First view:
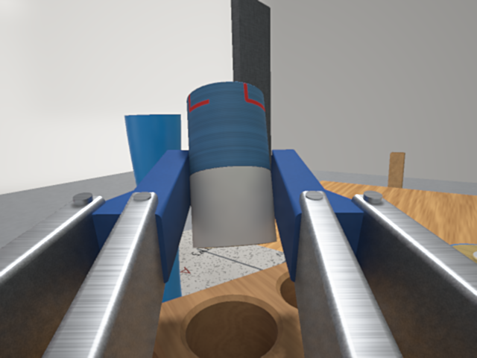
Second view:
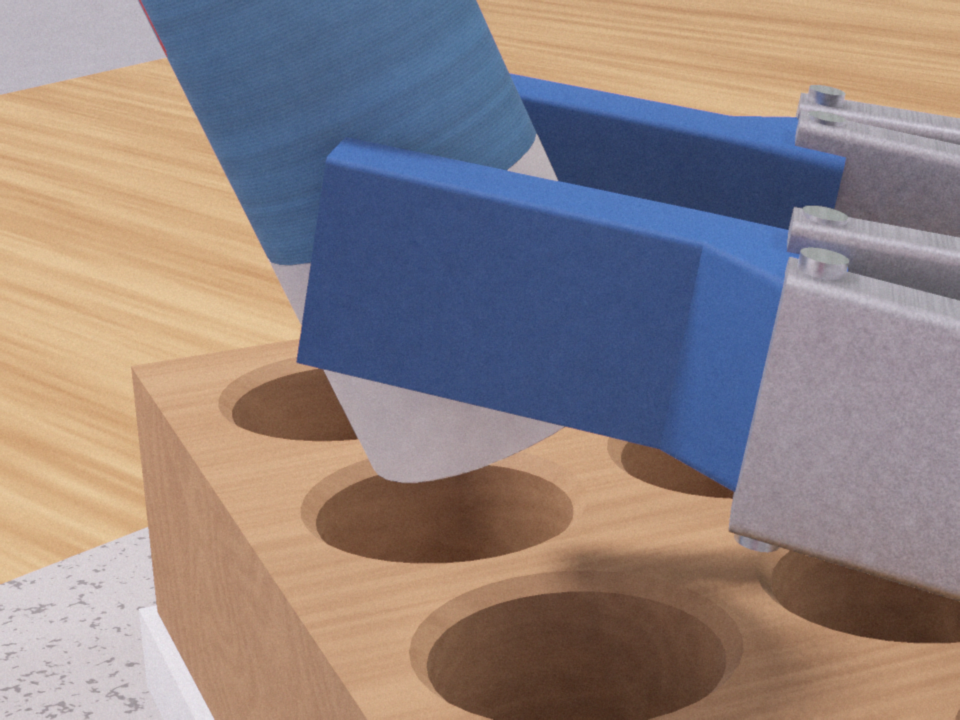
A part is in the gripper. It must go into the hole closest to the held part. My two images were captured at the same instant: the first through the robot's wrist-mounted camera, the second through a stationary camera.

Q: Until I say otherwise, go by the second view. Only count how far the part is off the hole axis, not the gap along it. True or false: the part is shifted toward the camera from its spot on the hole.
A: False
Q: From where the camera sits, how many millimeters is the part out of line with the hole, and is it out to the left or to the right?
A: 7.4 mm, to the left
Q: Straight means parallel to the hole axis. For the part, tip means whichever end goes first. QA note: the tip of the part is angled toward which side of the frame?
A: Right
